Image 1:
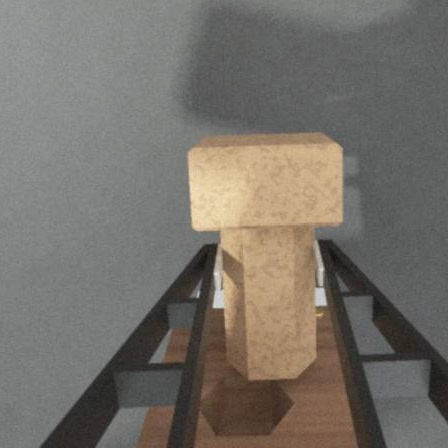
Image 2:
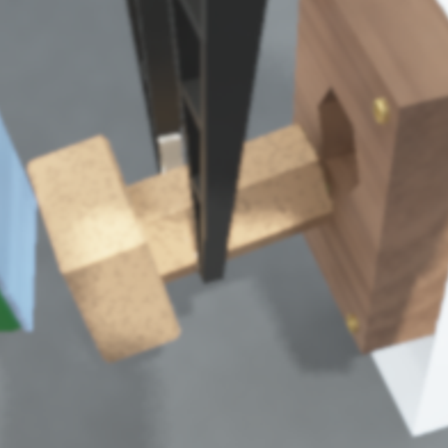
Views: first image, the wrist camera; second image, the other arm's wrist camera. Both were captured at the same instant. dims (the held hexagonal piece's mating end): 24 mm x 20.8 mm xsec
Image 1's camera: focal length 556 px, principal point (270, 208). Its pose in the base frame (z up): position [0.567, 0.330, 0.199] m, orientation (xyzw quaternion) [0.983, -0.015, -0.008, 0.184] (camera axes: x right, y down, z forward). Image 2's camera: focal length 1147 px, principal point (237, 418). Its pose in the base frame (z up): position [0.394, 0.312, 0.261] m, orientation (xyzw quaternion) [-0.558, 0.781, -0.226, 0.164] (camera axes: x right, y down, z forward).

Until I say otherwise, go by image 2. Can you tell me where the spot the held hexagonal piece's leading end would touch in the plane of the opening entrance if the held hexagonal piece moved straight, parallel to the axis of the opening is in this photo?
(323, 171)
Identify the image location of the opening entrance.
(338, 143)
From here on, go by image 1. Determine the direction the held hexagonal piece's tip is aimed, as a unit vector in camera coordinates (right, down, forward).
[0.03, 0.98, 0.21]
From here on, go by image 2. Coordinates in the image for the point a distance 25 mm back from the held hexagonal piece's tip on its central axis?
(211, 212)
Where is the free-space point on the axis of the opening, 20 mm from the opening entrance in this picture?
(248, 166)
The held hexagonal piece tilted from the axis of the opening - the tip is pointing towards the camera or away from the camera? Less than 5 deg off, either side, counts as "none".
towards
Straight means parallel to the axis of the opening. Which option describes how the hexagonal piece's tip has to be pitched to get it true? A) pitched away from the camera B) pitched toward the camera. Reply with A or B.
A
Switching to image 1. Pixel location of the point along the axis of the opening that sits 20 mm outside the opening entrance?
(241, 334)
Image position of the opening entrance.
(245, 403)
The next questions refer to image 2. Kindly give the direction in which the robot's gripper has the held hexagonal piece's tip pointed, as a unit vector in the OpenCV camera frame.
[0.93, -0.36, 0.03]
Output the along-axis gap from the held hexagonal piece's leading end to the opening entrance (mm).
1.7
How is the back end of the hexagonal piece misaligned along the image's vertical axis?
Tilted down
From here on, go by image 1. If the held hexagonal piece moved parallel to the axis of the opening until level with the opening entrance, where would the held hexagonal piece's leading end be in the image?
(271, 366)
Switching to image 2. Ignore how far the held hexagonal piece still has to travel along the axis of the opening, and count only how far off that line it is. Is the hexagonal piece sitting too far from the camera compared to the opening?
Yes
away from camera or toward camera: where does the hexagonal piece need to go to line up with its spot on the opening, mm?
toward camera, 14.9 mm
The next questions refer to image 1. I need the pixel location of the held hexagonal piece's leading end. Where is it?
(271, 361)
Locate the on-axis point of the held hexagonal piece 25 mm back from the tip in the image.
(268, 272)
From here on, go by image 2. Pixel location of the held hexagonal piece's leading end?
(315, 173)
